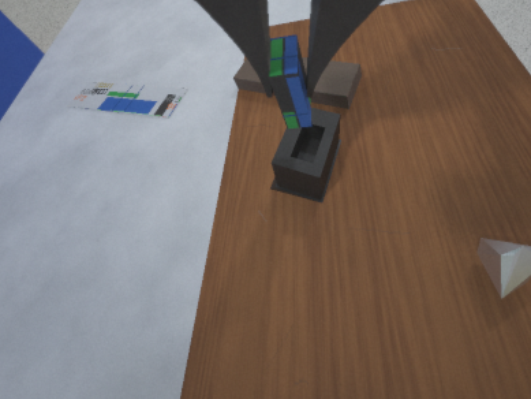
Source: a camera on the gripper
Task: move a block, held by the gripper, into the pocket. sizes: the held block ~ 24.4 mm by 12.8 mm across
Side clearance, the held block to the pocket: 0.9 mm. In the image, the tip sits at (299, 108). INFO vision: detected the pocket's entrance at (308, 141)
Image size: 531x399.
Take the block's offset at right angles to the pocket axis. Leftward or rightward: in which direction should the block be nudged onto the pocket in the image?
Rightward

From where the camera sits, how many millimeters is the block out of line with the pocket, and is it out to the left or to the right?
3 mm, to the left

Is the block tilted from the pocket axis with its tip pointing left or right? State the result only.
Right

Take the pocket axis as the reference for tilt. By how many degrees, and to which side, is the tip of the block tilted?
6° to the right

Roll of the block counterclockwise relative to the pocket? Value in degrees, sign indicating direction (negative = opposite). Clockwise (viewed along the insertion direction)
21

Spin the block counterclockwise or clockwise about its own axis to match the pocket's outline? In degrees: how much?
Clockwise, 21°

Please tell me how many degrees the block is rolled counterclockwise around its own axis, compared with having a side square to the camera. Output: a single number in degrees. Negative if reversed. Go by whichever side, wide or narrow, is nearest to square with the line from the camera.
-12

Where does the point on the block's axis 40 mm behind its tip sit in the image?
(283, 56)

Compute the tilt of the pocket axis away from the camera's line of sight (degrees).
31°

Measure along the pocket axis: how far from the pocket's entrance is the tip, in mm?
34 mm

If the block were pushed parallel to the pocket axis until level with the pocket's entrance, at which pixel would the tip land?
(302, 141)
